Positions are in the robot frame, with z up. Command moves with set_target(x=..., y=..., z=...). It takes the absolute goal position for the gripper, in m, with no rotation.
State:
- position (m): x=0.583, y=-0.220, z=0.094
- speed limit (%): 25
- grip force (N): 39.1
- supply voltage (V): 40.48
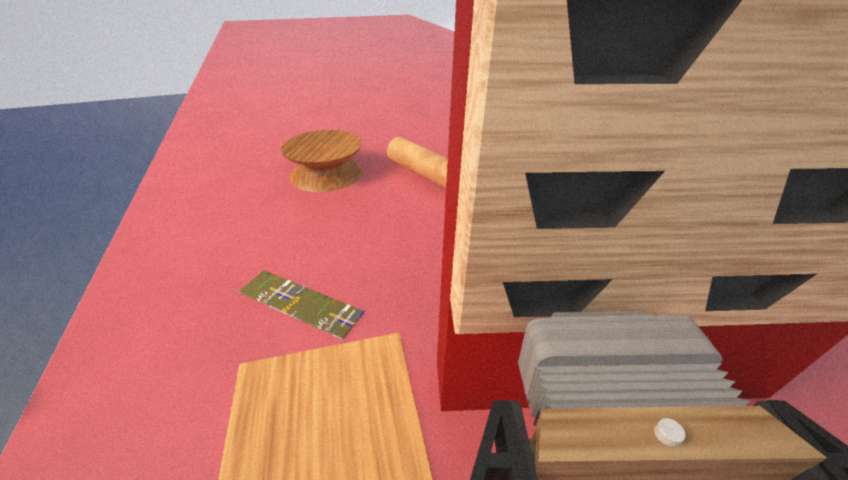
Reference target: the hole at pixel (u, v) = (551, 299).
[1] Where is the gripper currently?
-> x=0.583, y=-0.220, z=0.094
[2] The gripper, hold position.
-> set_target(x=0.583, y=-0.220, z=0.094)
